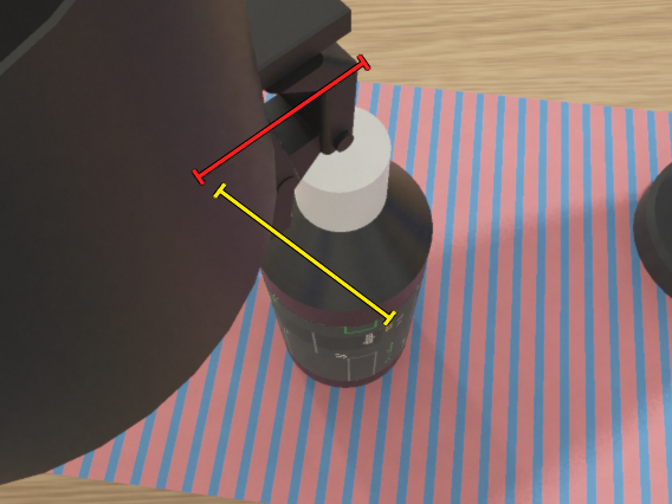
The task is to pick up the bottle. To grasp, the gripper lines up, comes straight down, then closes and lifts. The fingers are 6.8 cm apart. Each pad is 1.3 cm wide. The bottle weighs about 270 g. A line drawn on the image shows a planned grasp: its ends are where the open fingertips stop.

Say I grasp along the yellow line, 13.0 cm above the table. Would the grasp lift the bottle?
No
